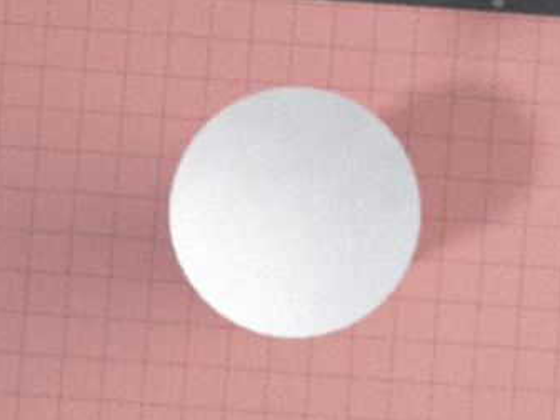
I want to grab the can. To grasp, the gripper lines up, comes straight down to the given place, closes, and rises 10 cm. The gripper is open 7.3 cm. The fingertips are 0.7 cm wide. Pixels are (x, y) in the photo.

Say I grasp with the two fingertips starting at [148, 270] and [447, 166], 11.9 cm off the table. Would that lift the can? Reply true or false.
true
